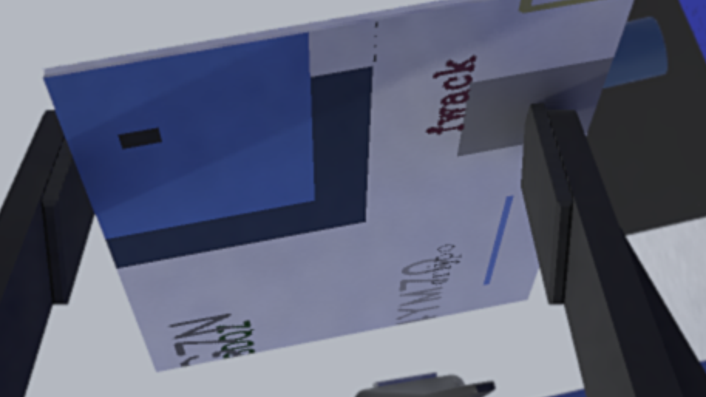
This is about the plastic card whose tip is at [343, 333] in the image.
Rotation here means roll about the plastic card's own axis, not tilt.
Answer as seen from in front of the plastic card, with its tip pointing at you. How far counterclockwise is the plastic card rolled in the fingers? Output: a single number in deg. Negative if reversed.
-11
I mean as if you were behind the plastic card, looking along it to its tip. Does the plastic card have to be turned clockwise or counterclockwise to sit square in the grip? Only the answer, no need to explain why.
Clockwise
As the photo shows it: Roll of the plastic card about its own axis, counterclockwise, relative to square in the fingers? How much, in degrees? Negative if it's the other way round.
11
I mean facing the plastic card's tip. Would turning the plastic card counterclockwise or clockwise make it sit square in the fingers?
Counterclockwise
